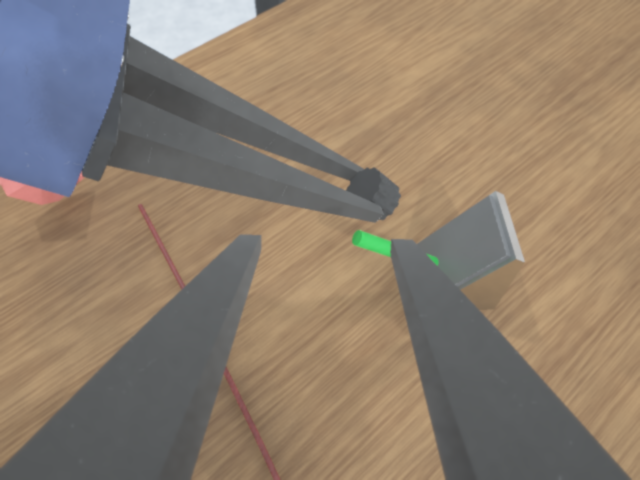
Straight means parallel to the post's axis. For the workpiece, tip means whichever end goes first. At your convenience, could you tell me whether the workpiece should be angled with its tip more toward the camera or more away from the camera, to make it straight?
Toward
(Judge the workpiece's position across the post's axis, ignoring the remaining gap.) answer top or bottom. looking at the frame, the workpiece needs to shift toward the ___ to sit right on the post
bottom
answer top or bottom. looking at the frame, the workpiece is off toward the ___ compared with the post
top
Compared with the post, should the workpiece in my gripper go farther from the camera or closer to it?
It should go farther from the camera.
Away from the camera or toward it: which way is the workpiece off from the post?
toward
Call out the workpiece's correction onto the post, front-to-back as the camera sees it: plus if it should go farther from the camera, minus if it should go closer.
+15.0 mm
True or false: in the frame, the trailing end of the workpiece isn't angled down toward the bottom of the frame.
True
